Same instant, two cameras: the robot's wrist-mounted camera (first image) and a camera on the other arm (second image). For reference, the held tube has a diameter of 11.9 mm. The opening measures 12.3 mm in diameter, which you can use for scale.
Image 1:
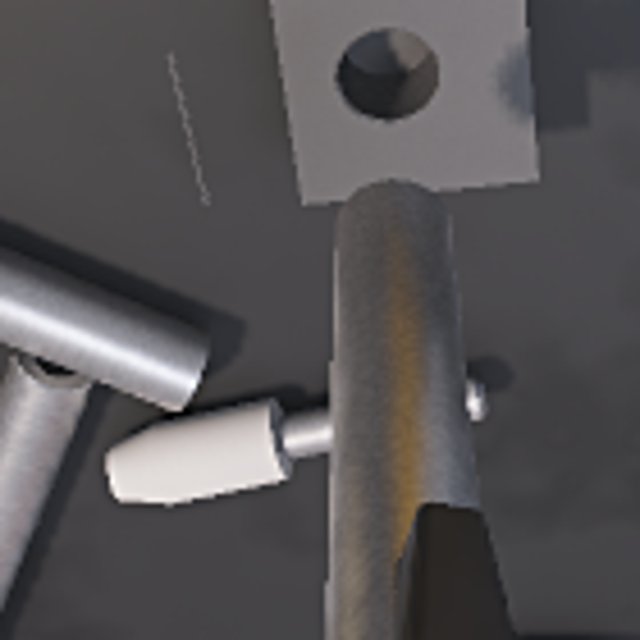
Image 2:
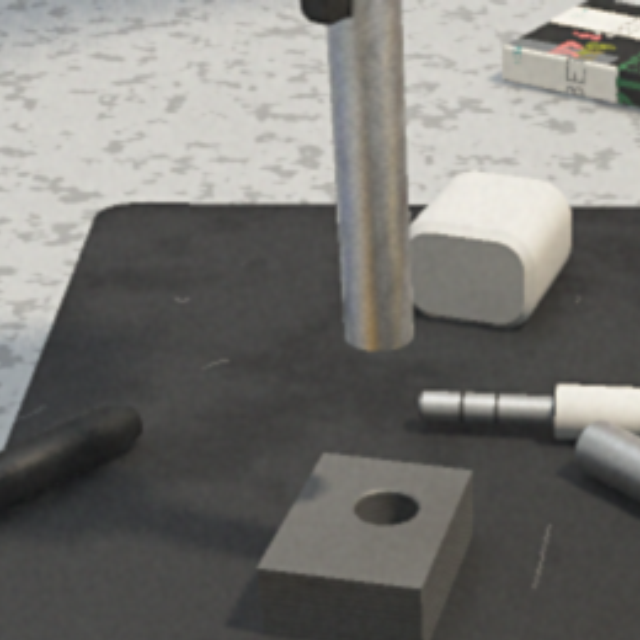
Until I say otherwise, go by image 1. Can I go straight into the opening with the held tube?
Yes. It's lined up and straight, so push it straight in.
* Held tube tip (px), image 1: [393, 229]
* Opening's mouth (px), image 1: [388, 77]
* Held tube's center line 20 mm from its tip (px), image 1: [397, 346]
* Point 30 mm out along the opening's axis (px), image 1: [394, 205]
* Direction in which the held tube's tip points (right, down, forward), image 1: [-0.01, -0.45, 0.89]
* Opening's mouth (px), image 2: [386, 506]
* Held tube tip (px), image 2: [379, 335]
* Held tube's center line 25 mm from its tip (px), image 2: [372, 195]
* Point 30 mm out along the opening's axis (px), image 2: [379, 361]
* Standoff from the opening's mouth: 34.9 mm
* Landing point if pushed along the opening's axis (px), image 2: [387, 507]
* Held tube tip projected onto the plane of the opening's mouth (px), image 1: [387, 76]
